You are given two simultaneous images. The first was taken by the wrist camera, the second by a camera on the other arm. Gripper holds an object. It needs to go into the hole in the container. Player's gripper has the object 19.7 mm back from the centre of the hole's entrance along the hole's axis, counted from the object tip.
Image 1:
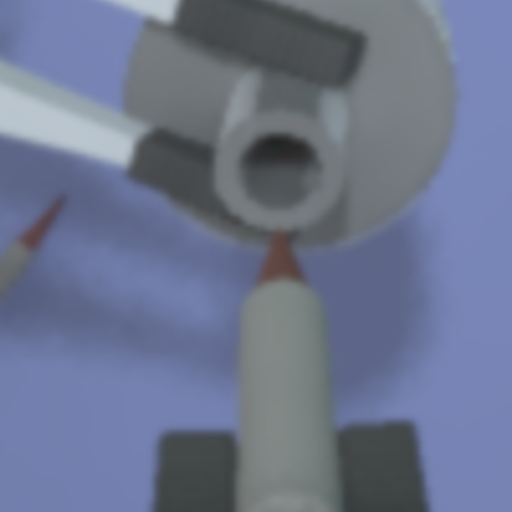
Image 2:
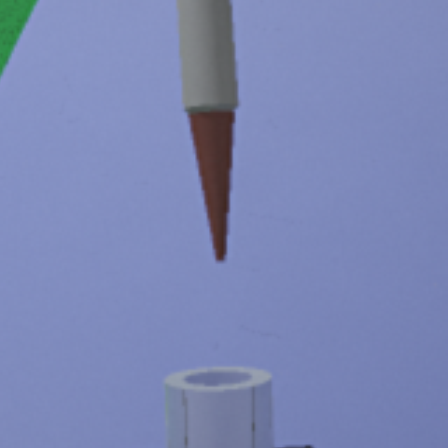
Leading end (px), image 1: [279, 234]
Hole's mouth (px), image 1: [279, 171]
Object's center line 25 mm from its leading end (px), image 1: [282, 314]
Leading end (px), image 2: [220, 261]
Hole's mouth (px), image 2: [217, 378]
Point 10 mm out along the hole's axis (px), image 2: [215, 320]
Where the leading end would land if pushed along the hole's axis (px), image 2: [224, 376]
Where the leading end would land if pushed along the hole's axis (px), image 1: [286, 181]
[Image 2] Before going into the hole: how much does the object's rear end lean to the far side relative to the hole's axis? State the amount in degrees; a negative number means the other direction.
4
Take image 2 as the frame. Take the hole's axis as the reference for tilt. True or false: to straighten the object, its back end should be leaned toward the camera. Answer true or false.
true
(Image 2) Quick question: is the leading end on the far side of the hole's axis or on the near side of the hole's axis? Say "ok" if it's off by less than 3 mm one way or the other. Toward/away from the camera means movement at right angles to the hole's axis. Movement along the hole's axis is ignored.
ok
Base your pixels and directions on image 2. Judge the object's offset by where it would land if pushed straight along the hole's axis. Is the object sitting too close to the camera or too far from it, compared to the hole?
Too far
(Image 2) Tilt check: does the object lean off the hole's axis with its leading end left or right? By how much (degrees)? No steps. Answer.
1° right
